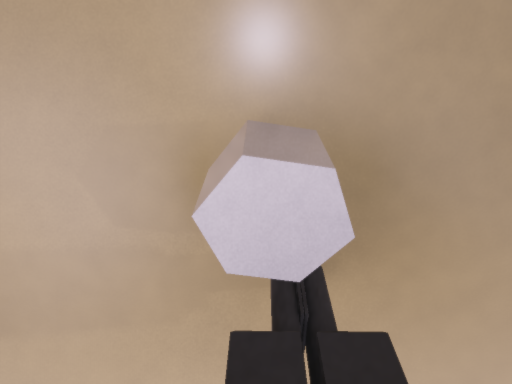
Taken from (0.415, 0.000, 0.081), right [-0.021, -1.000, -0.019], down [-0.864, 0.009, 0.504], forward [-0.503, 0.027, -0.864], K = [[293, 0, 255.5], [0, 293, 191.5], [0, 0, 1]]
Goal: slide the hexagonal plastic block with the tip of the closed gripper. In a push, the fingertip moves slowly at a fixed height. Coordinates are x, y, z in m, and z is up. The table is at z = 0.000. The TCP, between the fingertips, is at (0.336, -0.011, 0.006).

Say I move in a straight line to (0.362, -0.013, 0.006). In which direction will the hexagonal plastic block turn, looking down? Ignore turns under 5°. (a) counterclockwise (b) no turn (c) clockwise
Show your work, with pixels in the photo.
The push goes from (295, 278) to (305, 220).
In the photo, it goes mostly up.
The center of mass is at (273, 199). Projected to the push's height, it's at (272, 187).
The push's line passes right of the center of mass.
Pushing up, right of the center of mass, turns it counterclockwise.
Answer: a
